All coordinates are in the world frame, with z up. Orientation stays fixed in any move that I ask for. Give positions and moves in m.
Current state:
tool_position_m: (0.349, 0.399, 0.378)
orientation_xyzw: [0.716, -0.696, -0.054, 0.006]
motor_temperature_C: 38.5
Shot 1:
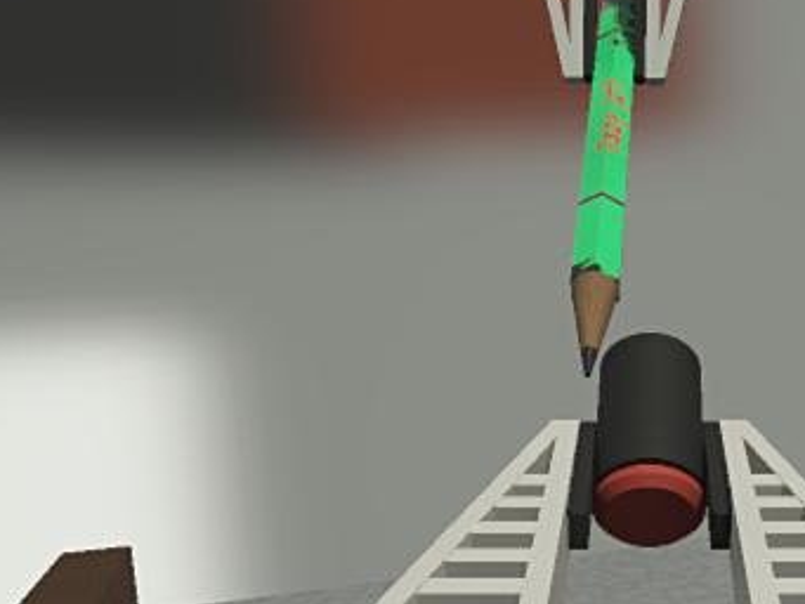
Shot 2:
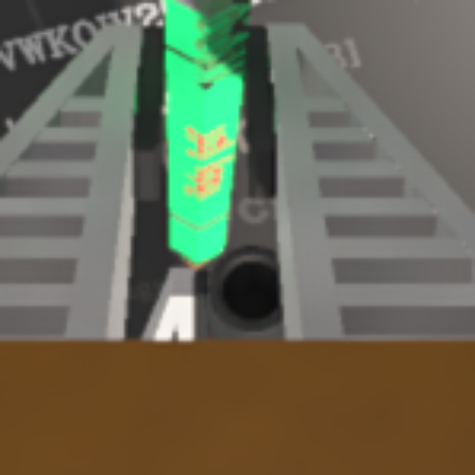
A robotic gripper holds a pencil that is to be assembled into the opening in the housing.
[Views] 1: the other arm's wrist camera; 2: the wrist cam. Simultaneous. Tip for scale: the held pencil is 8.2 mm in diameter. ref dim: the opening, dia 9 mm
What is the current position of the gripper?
(0.349, 0.399, 0.378)
